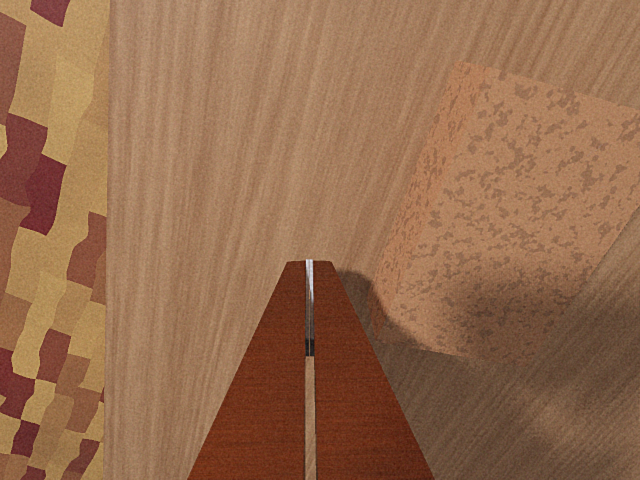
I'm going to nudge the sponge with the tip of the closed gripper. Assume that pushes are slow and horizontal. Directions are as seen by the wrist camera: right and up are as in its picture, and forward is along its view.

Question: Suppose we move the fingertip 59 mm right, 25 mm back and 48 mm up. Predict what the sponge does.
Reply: It slides, and turns clockwise by about 20° (seen from above).

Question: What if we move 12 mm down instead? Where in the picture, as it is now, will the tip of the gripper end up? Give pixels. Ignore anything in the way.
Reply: (309, 299)
